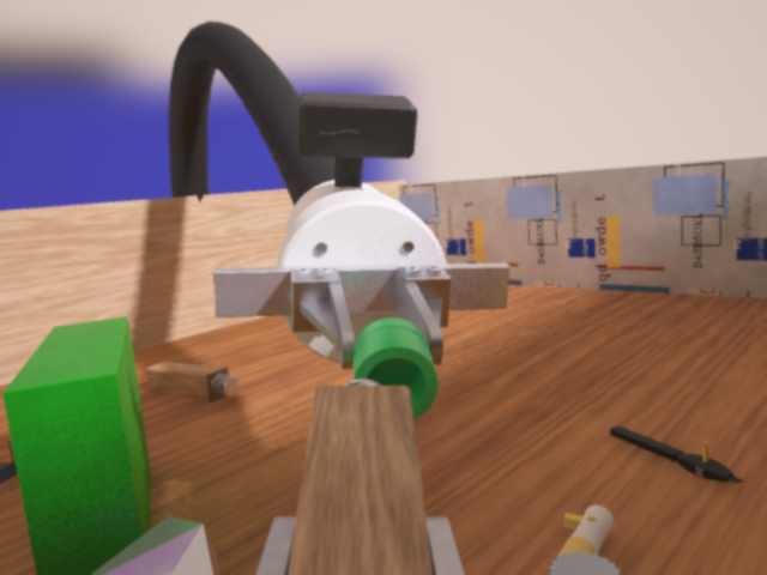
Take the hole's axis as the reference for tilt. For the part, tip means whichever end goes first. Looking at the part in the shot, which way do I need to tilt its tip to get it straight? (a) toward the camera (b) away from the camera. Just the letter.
a

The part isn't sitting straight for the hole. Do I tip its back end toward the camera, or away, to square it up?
Away

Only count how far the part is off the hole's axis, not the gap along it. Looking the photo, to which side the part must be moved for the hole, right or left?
Right
